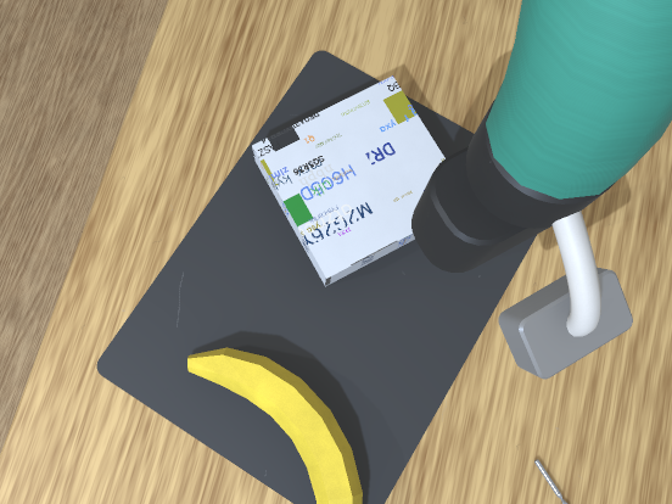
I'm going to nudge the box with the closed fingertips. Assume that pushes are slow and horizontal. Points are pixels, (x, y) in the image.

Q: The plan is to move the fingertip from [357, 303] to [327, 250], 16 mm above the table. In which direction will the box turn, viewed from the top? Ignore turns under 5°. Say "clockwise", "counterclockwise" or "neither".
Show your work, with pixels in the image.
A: In the image, it goes mostly up.
The center of mass is at [359, 179].
The push's line passes left of the center of mass.
Pushing up, left of the center of mass, turns it clockwise.
Answer: clockwise
